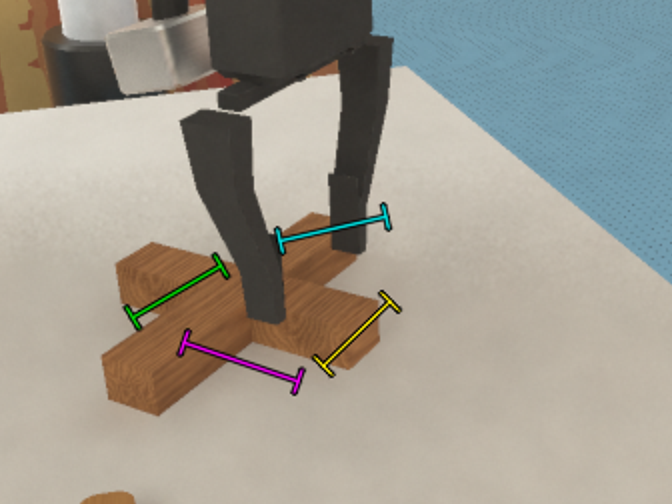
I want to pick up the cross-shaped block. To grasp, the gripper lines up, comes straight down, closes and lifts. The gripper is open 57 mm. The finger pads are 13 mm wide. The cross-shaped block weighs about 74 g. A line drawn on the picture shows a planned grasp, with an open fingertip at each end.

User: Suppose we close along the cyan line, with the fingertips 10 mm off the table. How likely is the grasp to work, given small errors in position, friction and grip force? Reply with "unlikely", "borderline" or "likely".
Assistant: unlikely
